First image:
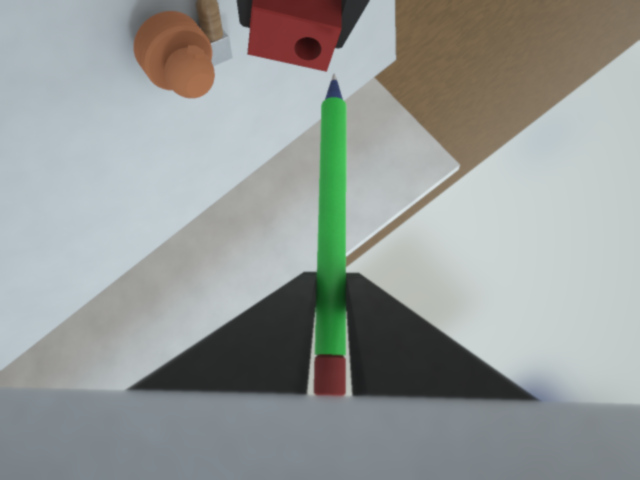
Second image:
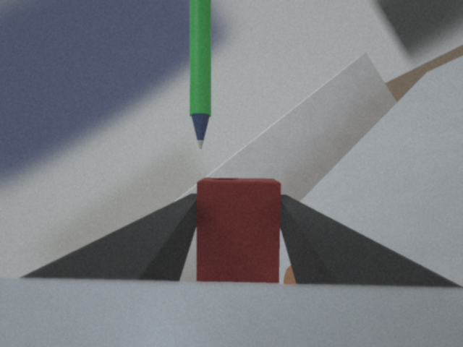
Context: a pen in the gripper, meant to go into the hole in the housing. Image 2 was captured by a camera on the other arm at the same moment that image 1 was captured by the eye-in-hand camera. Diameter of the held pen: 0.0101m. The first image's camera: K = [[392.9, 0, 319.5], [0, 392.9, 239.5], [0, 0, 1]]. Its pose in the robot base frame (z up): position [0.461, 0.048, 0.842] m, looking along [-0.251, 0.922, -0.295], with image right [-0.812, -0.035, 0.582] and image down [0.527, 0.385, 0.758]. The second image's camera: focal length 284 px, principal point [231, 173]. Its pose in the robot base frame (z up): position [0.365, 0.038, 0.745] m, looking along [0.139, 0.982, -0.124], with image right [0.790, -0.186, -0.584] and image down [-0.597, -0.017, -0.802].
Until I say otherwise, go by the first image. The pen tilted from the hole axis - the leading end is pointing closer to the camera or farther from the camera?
closer
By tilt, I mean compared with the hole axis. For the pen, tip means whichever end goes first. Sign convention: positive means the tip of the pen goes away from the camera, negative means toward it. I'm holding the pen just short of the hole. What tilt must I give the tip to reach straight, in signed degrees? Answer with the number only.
5
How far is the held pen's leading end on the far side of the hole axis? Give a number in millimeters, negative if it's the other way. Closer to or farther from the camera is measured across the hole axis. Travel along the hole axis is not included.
0.3
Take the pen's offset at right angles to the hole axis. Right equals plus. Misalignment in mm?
11.3 mm
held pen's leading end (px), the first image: [334, 74]
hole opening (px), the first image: [307, 49]
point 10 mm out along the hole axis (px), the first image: [307, 65]
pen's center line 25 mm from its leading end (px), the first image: [333, 125]
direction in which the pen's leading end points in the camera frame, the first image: [0.02, -0.94, 0.33]
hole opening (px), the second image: [224, 179]
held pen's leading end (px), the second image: [200, 148]
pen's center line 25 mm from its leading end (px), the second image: [200, 95]
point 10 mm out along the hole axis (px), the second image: [224, 158]
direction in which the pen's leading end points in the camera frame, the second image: [0.00, 1.00, -0.04]
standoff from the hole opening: 14.1 mm
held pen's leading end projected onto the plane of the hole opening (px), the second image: [200, 179]
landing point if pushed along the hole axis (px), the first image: [334, 50]
